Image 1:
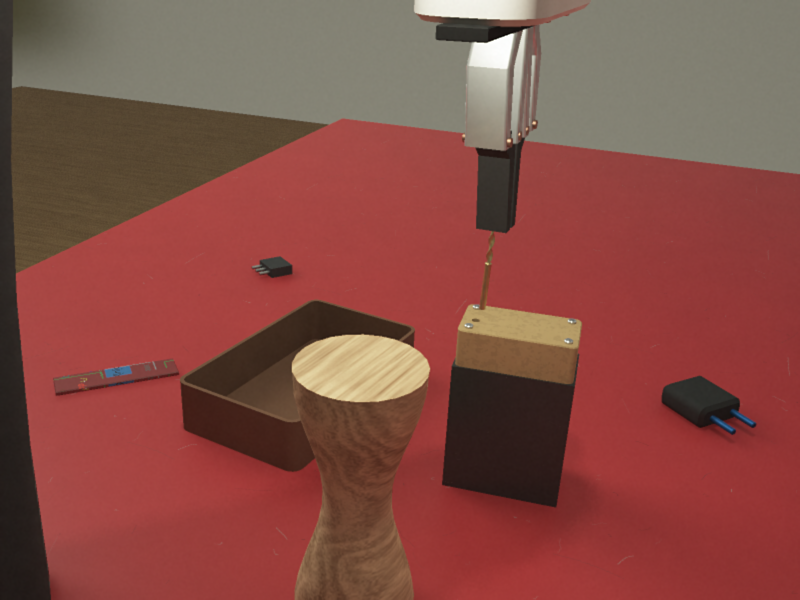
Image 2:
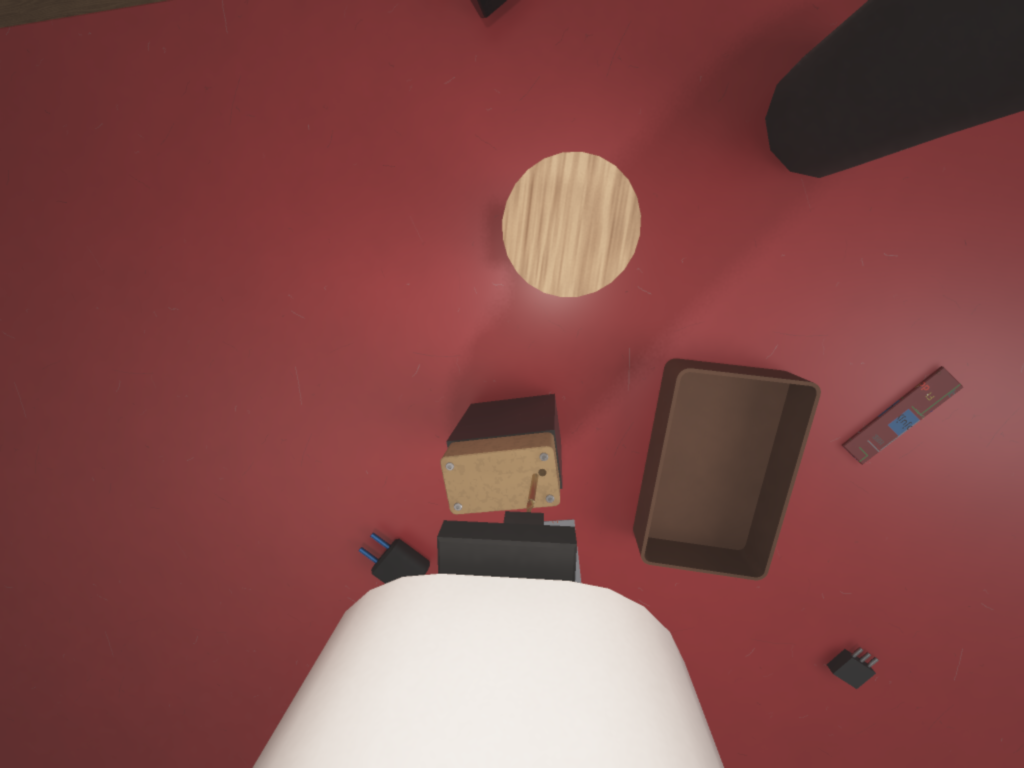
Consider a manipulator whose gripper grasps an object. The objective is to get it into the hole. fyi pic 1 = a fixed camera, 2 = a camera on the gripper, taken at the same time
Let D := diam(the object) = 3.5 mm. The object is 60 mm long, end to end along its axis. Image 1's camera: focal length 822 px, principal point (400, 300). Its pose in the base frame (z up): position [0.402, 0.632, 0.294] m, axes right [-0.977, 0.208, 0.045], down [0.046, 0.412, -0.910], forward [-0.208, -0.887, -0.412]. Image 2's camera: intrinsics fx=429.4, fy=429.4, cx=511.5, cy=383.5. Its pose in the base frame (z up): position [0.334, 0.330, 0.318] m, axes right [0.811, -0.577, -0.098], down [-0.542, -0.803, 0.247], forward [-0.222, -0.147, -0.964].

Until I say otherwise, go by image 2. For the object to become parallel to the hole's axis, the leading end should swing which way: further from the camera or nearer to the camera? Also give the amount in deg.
further, 1°

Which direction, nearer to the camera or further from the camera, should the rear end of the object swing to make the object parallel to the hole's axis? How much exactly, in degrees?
nearer, 1°

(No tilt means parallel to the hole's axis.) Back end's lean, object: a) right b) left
b

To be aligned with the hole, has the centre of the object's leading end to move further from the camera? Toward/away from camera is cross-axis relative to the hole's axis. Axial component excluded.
yes

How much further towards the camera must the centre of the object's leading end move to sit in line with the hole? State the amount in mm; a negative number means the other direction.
-1.8

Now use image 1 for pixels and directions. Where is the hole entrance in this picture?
(475, 320)

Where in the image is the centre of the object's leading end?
(482, 309)

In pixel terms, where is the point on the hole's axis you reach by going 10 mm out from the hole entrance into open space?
(477, 303)

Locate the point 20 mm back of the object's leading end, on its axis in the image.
(486, 274)

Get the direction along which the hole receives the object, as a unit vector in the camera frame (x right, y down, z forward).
[-0.05, 0.91, 0.41]

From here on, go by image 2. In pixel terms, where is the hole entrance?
(542, 472)

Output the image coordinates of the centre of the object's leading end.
(535, 475)

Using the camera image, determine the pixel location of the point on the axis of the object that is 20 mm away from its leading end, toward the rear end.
(532, 495)

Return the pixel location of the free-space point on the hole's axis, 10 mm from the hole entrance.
(541, 481)

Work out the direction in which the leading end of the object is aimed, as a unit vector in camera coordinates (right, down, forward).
[0.13, -0.26, 0.96]

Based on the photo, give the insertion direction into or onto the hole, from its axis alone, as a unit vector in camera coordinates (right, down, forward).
[0.10, -0.25, 0.96]

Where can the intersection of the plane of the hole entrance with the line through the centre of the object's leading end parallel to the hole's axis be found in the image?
(536, 468)

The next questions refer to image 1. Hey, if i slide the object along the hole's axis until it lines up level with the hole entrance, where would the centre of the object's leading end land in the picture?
(480, 323)
